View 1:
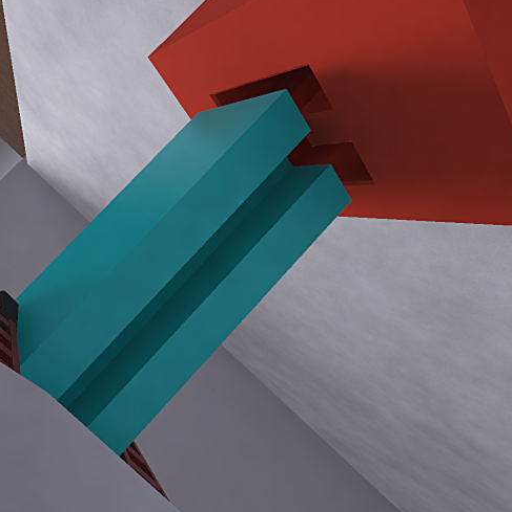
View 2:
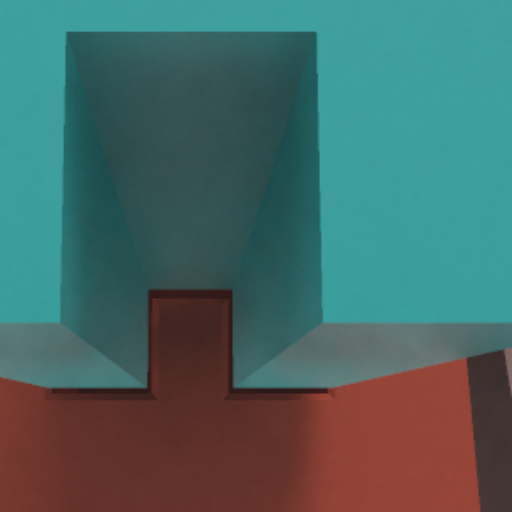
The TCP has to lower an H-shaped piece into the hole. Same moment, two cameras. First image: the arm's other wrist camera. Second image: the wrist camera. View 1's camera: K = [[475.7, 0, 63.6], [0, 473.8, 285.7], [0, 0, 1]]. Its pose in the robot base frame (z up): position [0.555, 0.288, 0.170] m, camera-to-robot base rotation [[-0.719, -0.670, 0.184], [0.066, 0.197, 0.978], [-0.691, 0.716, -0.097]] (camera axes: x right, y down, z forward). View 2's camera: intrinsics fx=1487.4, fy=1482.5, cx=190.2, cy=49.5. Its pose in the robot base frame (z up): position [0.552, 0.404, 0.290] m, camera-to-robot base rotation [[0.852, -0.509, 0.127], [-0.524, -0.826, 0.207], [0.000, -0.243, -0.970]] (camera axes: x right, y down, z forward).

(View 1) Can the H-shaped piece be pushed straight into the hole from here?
Yes. It's lined up and straight, so push it straight in.
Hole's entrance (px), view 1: x=285, y=136
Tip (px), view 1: x=269, y=153
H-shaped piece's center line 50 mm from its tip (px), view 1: x=157, y=270
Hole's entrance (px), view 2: x=190, y=254
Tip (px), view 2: x=190, y=247
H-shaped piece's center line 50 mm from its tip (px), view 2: x=190, y=193
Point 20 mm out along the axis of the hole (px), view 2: x=190, y=237
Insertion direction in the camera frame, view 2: [0.00, 0.24, 0.97]
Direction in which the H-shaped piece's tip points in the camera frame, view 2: [0.00, 0.24, 0.97]
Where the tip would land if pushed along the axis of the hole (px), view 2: x=190, y=253
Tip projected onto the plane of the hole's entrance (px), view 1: x=285, y=136
